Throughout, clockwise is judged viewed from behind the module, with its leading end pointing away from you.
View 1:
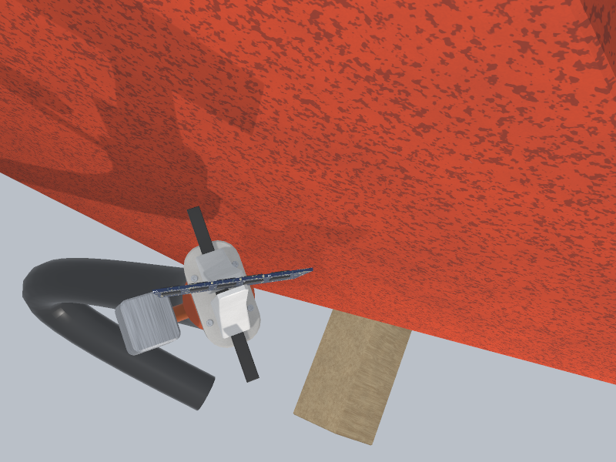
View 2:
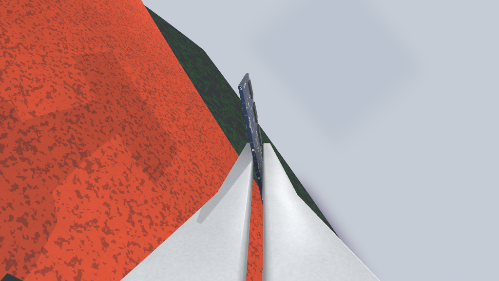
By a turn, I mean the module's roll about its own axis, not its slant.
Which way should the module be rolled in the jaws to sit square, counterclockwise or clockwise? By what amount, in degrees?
Clockwise, 11.6°

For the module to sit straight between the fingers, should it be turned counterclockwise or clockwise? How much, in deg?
Clockwise, 11.6°

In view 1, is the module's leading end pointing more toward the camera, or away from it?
Toward
